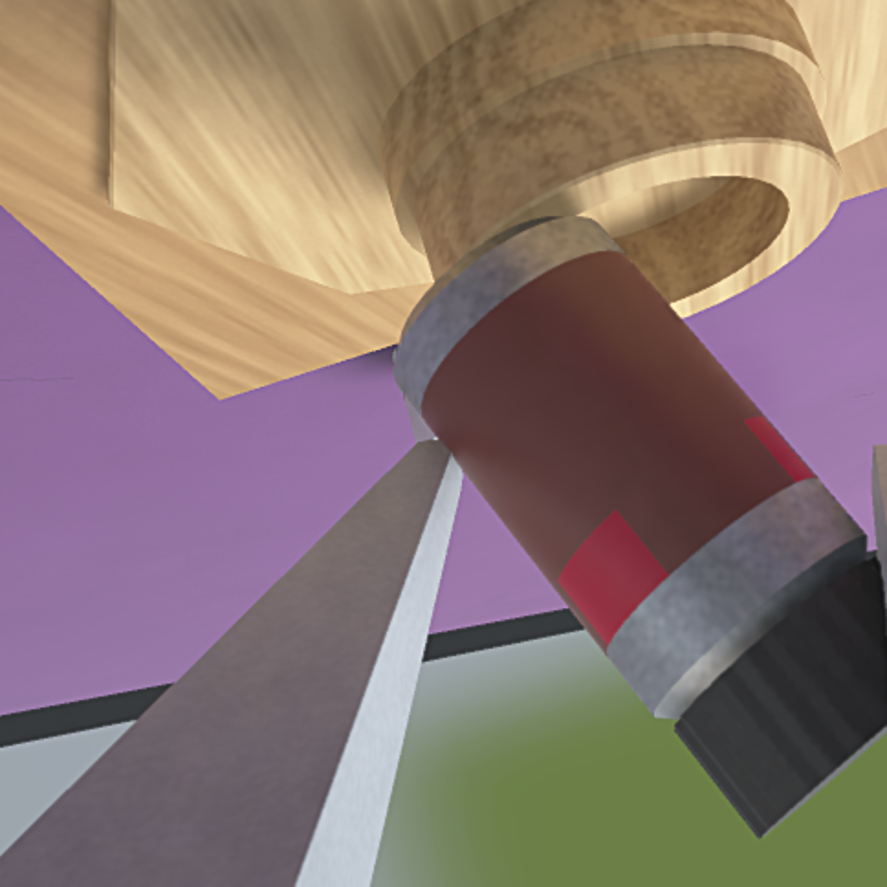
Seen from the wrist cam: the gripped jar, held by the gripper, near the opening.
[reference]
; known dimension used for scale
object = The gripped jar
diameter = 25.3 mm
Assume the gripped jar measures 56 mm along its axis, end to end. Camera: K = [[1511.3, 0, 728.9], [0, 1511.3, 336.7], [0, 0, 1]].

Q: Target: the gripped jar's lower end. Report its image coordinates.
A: (490, 293)

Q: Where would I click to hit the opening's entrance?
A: (647, 255)

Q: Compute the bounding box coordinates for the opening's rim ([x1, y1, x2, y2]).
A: [501, 175, 788, 324]

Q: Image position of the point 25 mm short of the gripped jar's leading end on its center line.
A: (646, 483)

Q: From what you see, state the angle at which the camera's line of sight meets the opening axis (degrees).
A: 67°

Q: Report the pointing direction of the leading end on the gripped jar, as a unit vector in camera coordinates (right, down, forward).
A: [-0.63, -0.73, 0.27]

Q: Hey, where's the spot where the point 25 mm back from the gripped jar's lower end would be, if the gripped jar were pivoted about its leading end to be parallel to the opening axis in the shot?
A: (562, 528)

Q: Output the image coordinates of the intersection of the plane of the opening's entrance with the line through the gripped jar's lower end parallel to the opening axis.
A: (476, 248)

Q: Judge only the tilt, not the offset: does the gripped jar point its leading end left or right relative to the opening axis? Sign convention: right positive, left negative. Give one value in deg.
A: -20

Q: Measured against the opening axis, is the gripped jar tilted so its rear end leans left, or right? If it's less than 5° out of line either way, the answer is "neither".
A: Right

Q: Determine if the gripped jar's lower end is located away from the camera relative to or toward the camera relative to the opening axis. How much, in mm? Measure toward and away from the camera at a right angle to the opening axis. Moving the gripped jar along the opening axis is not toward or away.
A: Toward, 15 mm

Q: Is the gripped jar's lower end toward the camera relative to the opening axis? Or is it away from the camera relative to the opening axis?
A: Toward
